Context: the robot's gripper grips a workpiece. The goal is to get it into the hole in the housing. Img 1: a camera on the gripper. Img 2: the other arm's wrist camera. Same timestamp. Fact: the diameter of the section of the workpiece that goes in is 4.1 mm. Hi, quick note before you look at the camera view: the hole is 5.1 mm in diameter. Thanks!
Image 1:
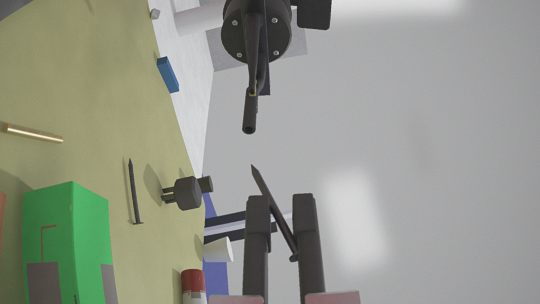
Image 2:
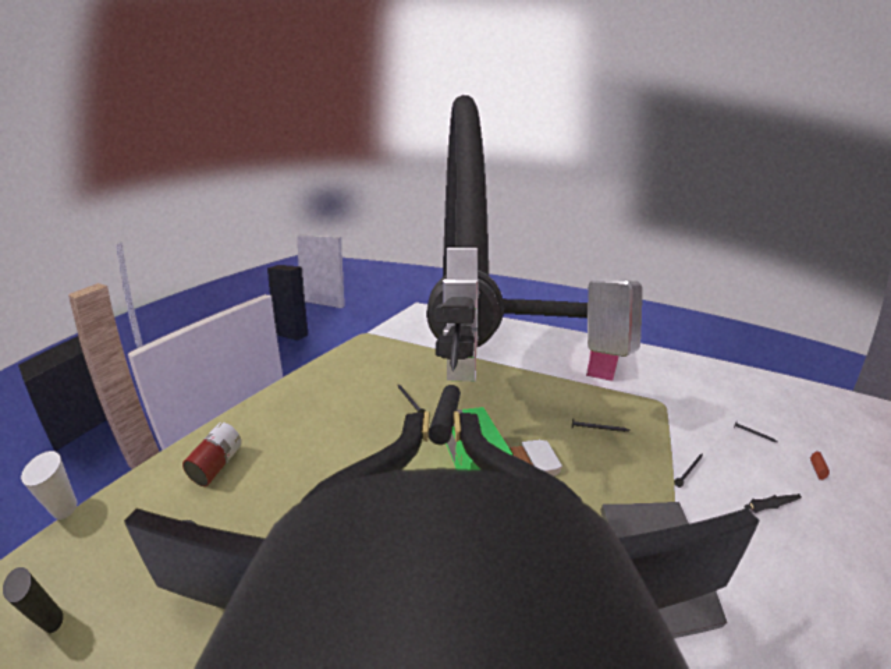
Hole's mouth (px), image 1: x=248, y=129
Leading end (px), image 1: x=251, y=164
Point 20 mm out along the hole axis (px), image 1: x=247, y=154
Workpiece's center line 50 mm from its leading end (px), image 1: x=293, y=244
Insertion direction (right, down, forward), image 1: [-0.01, -0.71, 0.70]
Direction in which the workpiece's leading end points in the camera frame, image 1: [-0.39, -0.66, 0.64]
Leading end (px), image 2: x=452, y=371
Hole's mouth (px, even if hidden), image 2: x=451, y=392
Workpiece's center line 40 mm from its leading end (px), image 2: x=457, y=328
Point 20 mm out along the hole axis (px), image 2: x=455, y=378
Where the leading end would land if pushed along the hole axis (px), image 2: x=447, y=387
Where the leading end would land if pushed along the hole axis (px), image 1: x=252, y=132
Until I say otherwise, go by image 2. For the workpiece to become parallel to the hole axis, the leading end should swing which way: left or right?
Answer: Left
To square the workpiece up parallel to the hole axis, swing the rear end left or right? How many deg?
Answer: Right, 7 deg
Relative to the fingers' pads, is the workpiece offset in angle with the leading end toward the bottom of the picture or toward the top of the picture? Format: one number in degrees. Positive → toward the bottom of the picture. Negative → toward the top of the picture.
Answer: +23
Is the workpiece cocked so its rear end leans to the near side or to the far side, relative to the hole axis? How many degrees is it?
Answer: Near side, 21 deg
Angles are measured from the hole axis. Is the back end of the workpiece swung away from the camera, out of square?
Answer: No
